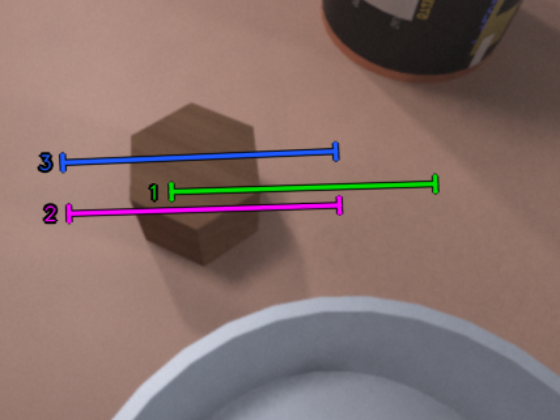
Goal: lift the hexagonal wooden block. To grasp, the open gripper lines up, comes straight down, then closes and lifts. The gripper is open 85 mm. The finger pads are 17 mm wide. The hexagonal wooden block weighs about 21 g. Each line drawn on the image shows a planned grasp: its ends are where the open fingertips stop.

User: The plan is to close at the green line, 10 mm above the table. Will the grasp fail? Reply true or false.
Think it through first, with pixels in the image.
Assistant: Open fingertips: (171, 191) and (435, 183)
Way in: a finger hits the hexagonal wooden block at (162, 188).
Answer: true
